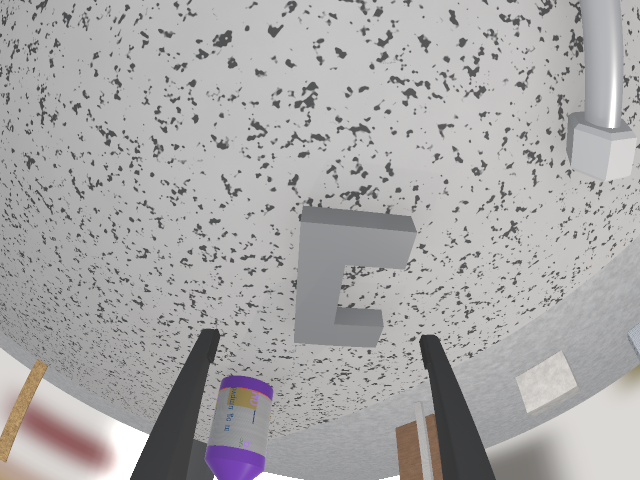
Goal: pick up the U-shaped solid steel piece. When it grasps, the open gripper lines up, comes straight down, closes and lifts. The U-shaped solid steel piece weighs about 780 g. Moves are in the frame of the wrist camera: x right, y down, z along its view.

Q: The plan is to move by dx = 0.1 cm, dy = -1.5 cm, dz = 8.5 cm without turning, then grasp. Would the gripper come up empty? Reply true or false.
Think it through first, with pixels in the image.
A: Open fingertips: [257, 277] and [385, 281]
Their height above the table: 0.7 cm
Way in: clear.
The fingers overlap it by 1.1 cm from their tips.
Width at the pads: 2.9 cm
Once gripped, the pads press on it about 5° from head-on.
Weight: about 780 g
Center of mass: [337, 288], 1.5 cm horizontally from the middle of where it's gripped
The pads can hold that.
Answer: false

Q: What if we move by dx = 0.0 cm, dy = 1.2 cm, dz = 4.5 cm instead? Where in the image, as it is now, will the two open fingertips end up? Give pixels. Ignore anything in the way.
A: [243, 330] and [395, 334]

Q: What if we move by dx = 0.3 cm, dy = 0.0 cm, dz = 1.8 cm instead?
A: [235, 322] and [414, 326]
